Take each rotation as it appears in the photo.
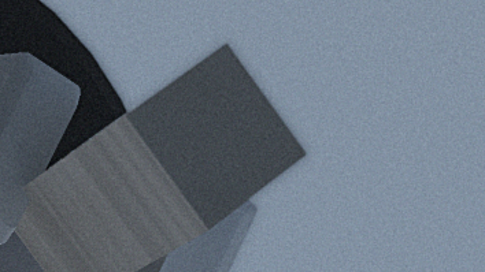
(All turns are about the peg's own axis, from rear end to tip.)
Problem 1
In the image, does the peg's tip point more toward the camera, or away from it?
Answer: toward
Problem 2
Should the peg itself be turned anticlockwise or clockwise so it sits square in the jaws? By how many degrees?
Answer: 26° anticlockwise
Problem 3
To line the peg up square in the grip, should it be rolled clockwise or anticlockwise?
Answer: anticlockwise
